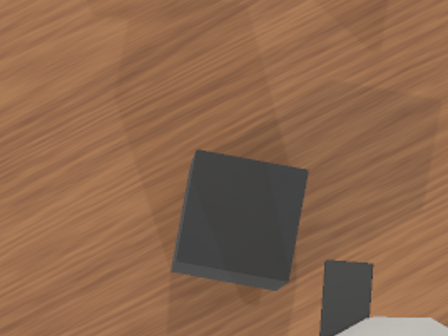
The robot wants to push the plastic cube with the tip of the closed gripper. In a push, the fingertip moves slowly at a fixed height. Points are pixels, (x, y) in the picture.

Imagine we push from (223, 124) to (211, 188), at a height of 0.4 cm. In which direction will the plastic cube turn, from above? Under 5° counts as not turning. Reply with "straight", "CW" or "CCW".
CCW
